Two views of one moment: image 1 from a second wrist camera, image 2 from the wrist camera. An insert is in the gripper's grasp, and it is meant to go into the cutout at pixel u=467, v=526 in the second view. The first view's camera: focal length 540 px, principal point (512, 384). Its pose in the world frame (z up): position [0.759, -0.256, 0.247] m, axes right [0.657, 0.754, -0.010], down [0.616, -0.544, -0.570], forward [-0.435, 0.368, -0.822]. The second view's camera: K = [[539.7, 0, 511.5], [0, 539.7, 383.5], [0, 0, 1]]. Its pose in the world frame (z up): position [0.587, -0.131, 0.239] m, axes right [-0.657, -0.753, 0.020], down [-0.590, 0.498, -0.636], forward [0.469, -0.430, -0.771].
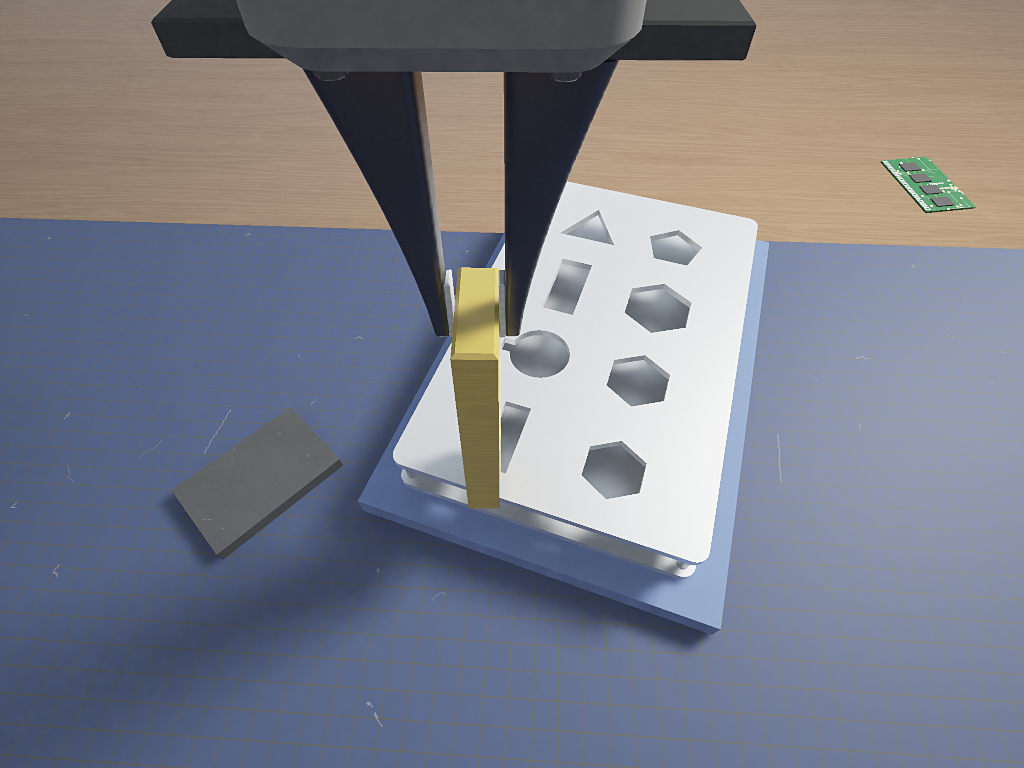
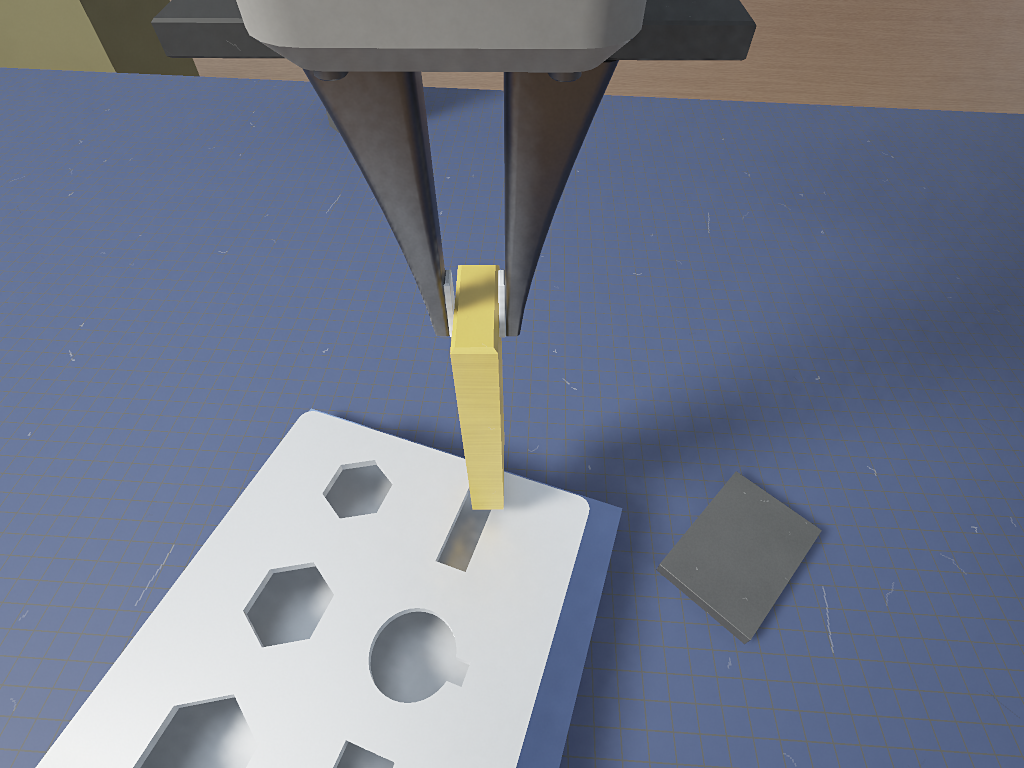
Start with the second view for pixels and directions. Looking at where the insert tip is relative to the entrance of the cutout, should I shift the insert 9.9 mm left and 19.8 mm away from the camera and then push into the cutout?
No. That move goes the wrong way. Turn the insert 20 degrees clockwise, as seen from its tail end. Move the insert 9.9 mm left and 19.8 mm towards the camera. Then guide it straight in.
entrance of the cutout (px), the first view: (505, 435)
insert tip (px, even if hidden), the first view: (485, 470)
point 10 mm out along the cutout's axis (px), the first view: (505, 424)
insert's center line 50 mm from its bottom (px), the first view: (481, 402)
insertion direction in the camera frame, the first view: [0.01, 0.57, 0.82]
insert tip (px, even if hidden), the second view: (489, 471)
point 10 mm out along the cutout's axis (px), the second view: (466, 515)
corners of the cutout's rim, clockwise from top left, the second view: (469, 485), (497, 494), (465, 572), (435, 561)
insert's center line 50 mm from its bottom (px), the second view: (483, 400)
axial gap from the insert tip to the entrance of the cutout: 7.5 mm
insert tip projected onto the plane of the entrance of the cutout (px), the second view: (489, 480)
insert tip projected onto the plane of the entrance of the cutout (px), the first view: (486, 478)
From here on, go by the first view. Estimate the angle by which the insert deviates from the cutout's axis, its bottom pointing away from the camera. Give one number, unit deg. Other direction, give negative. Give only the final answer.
-2
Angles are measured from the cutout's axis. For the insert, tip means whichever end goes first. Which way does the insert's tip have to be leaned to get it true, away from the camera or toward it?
Away
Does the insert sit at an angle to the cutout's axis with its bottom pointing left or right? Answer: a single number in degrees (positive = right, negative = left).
-1
